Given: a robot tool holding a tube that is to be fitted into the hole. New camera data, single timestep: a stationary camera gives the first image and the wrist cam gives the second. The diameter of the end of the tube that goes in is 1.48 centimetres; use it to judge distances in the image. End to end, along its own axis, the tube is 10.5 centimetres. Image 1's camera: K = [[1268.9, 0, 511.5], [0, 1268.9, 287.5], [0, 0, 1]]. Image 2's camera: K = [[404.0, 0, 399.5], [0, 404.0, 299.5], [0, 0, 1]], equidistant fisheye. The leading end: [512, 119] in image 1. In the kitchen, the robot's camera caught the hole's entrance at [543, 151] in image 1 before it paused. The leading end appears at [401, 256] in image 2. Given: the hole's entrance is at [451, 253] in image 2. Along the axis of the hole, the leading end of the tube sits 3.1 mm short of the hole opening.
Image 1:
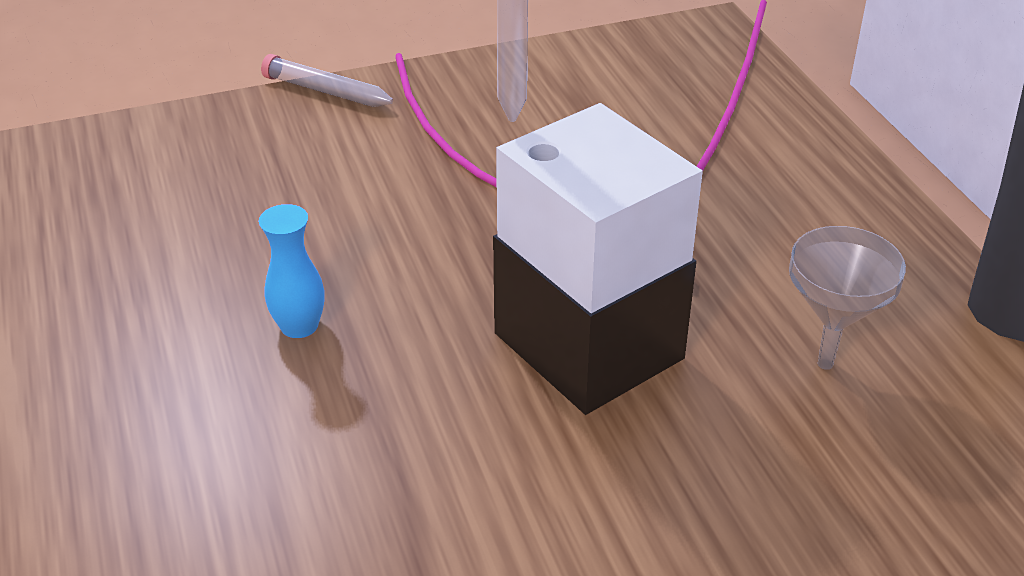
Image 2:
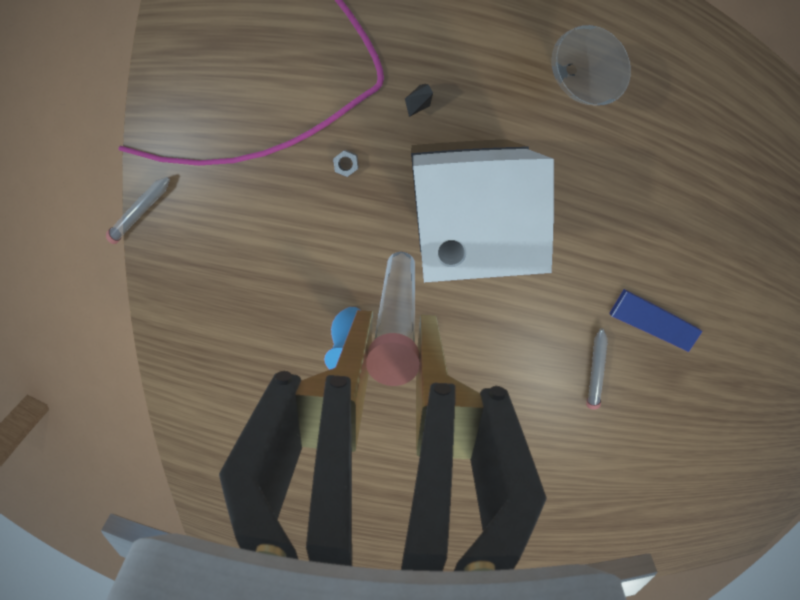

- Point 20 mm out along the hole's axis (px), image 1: [544, 117]
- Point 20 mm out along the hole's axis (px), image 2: [454, 266]
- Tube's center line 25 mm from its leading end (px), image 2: [400, 273]
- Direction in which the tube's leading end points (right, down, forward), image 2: [0.03, -0.44, 0.90]
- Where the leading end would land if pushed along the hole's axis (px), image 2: [401, 254]
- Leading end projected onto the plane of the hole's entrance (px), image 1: [512, 125]
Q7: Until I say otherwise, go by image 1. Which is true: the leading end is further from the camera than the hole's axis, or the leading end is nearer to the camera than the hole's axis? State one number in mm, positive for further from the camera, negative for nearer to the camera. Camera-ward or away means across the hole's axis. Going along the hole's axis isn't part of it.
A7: +23.2
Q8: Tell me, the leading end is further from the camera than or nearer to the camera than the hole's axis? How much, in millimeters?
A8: 23.2 mm further
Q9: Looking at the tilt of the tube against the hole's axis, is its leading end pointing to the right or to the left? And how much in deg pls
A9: 0°
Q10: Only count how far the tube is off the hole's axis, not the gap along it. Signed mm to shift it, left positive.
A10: -16.0 mm
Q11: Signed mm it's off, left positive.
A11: 16.0 mm
